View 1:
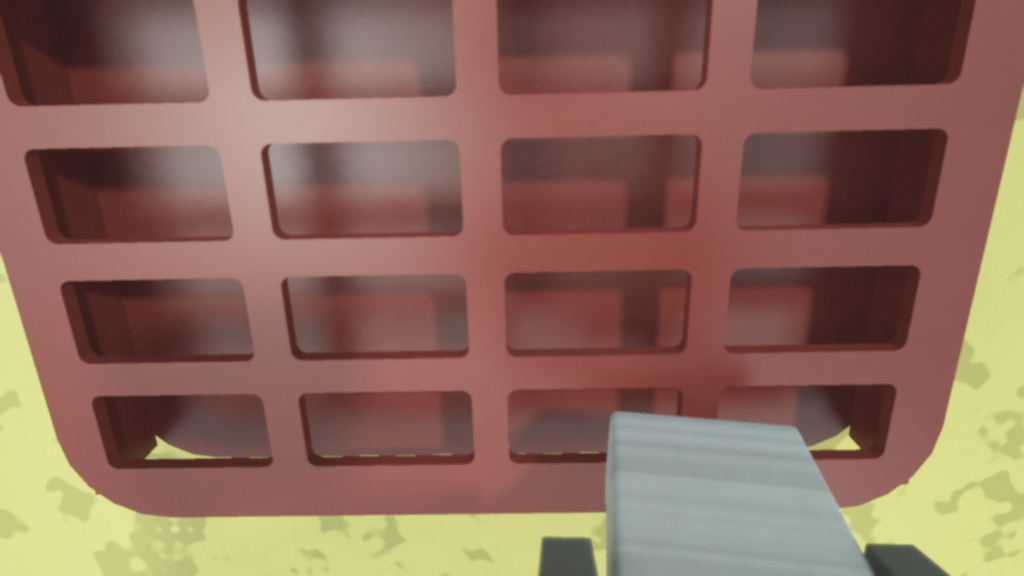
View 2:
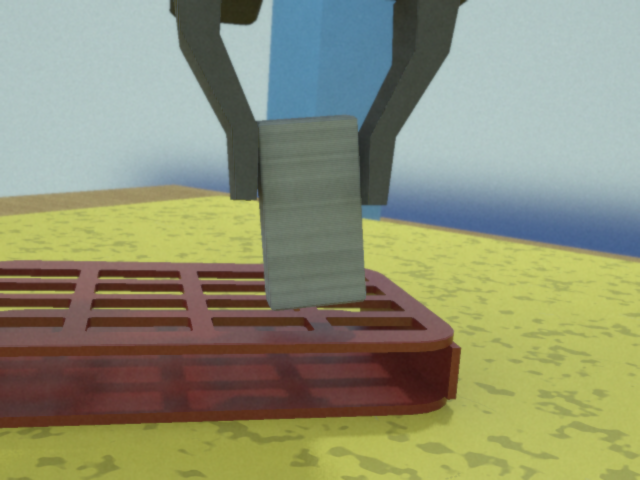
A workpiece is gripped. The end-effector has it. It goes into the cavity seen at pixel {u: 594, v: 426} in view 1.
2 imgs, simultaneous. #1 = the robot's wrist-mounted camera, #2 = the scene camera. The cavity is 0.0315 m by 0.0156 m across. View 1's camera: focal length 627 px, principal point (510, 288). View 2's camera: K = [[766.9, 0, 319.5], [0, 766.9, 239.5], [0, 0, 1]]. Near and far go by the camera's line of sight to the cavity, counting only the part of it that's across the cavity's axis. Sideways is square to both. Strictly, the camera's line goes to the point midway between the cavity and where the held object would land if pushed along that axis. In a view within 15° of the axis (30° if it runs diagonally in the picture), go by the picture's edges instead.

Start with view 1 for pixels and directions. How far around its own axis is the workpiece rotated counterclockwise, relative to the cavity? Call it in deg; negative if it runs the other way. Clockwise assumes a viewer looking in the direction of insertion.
-2

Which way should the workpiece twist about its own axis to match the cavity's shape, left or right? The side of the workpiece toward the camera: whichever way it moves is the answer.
Left

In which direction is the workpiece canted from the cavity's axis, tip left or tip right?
Right

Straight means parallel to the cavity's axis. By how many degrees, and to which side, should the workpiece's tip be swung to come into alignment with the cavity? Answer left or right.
7 degrees, left

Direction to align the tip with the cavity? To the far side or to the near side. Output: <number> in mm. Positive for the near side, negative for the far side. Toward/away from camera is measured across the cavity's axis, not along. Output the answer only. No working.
6

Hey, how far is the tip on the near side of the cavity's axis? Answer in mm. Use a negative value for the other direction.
-6
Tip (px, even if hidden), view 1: (697, 453)
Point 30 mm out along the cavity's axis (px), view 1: (619, 543)
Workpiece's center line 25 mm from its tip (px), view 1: (723, 560)
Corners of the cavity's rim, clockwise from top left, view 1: (507, 389), (683, 387), (677, 461), (509, 463)
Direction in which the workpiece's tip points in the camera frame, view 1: [0.14, -0.33, 0.93]
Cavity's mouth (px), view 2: (262, 323)
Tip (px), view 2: (315, 300)
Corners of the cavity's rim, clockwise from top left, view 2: (210, 316), (305, 316), (315, 330), (214, 331)
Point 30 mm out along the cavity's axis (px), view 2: (267, 231)
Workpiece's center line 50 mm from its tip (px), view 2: (305, 144)
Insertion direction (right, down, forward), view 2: [-0.07, 0.98, 0.18]
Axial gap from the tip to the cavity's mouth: 8 mm
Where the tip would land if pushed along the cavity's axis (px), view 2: (313, 324)
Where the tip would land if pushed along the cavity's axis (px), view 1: (686, 428)

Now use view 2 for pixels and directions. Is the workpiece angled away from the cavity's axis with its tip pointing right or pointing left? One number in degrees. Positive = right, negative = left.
7

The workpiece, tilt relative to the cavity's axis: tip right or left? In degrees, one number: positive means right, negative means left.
7
